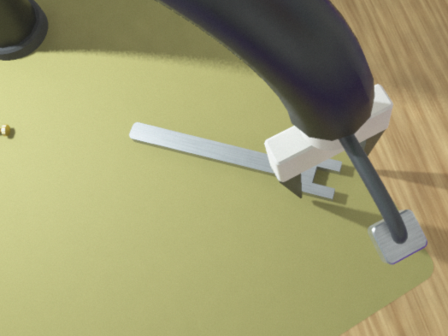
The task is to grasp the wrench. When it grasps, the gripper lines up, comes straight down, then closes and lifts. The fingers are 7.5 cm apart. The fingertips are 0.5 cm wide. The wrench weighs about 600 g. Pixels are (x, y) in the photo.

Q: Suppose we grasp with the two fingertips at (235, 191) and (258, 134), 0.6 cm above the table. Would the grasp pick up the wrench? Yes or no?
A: Yes
